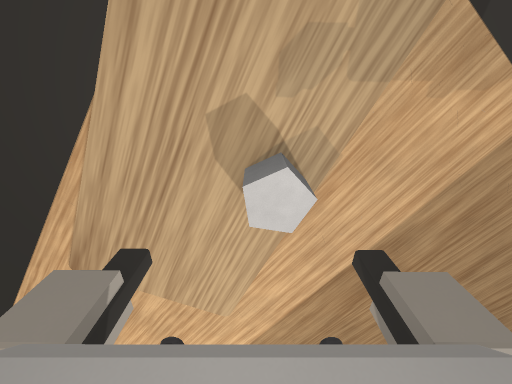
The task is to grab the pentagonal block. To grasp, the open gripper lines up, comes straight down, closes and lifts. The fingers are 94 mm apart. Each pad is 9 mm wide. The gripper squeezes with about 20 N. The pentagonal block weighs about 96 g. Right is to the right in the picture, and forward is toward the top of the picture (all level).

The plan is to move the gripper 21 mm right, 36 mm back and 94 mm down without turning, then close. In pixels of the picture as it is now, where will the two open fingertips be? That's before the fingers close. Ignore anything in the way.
[225, 215] and [324, 216]

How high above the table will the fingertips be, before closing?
24 mm

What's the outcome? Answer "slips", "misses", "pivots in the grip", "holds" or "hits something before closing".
holds

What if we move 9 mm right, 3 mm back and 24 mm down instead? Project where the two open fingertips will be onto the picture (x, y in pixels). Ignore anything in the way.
[186, 229] and [349, 231]

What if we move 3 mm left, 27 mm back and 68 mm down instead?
[192, 222] and [307, 223]

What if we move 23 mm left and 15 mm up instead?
[76, 282] and [310, 283]

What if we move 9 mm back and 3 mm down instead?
[157, 266] and [345, 267]

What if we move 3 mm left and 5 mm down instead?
[149, 248] and [342, 249]

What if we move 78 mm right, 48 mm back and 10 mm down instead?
[304, 304] and [457, 305]

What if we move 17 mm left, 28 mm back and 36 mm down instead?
[159, 250] and [298, 251]

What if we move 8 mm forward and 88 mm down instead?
[196, 173] and [309, 174]
